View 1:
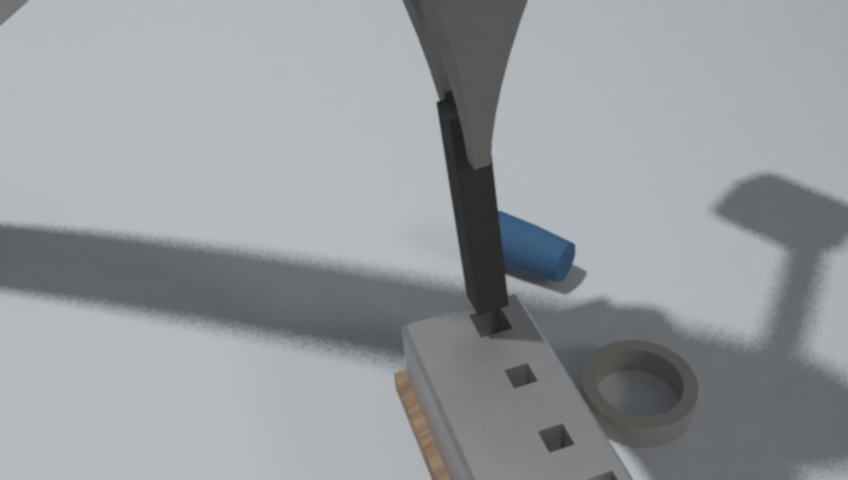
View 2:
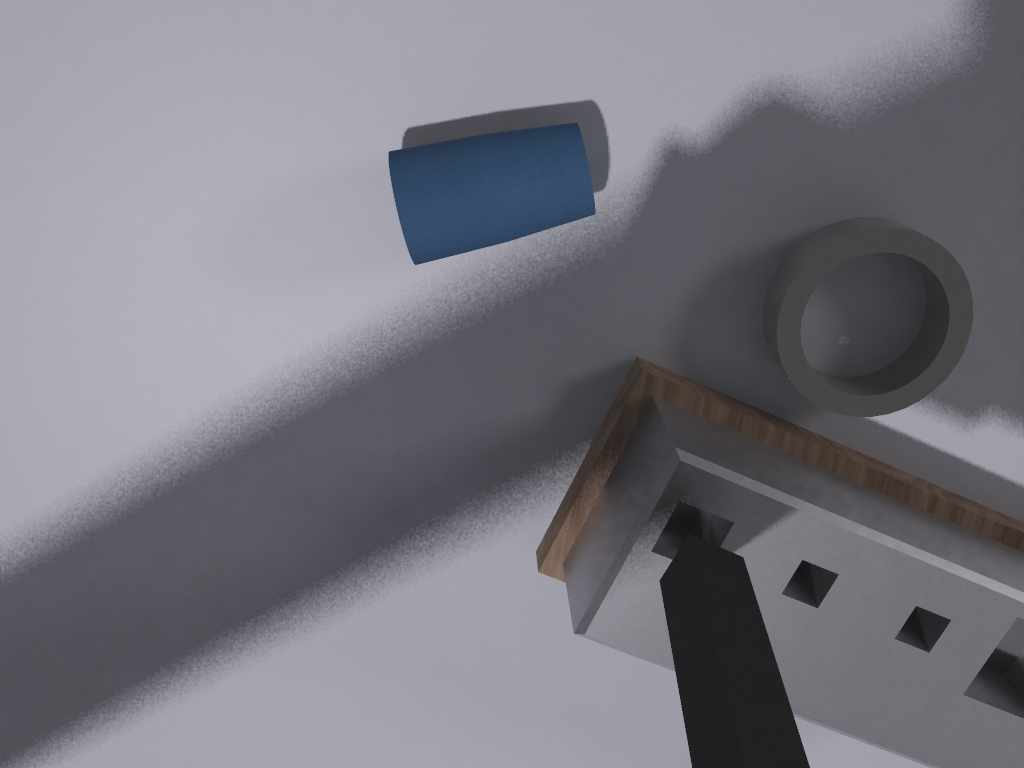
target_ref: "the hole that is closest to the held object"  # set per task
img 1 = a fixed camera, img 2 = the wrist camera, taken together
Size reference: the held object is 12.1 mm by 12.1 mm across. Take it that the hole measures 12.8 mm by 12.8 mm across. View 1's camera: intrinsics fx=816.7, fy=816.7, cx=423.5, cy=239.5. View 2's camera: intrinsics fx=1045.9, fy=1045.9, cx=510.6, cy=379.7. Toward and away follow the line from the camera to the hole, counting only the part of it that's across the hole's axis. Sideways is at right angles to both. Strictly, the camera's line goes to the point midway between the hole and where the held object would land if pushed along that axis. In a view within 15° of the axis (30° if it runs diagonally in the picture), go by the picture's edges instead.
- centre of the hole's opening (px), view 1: (490, 321)
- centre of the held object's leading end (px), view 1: (487, 300)
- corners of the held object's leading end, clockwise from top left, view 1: (466, 295), (496, 285), (509, 305), (477, 316)
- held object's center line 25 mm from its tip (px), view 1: (480, 248)
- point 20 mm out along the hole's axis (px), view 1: (489, 283)
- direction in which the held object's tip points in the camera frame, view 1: [0.15, 0.77, 0.63]
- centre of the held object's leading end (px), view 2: (701, 569)
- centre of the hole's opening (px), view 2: (692, 537)
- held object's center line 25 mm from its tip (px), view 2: (720, 648)
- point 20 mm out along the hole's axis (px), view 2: (713, 587)
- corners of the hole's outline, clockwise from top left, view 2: (679, 500), (734, 522), (705, 572), (651, 551)
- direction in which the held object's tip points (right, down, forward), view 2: [0.03, -0.39, 0.92]
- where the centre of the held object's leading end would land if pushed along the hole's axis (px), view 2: (689, 540)
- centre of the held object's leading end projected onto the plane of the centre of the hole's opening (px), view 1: (488, 322)

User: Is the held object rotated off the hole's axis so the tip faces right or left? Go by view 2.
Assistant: right

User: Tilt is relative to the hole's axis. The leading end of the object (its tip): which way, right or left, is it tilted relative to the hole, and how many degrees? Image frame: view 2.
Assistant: Right, 4.5°

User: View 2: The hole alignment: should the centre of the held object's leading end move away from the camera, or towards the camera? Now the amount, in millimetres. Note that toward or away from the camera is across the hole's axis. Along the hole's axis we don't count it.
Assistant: 1 mm towards

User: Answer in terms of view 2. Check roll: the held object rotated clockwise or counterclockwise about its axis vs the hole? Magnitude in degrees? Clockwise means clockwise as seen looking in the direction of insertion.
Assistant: 0.8° clockwise

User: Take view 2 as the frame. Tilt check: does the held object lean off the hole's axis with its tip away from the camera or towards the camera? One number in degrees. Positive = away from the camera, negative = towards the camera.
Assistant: -1.3
